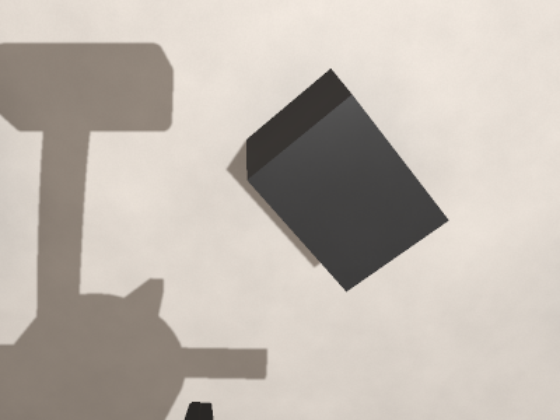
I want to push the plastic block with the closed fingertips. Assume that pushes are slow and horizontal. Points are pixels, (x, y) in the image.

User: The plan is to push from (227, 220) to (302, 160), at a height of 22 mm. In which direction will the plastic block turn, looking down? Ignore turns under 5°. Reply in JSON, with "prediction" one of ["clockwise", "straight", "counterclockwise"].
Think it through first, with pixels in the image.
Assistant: In the image, it goes mostly right.
The center of mass is at (338, 176). Projected to the push's height, it's at (335, 168).
The push's line passes above the center of mass.
Pushing right, above the center of mass, turns it clockwise.
Answer: {"prediction": "clockwise"}
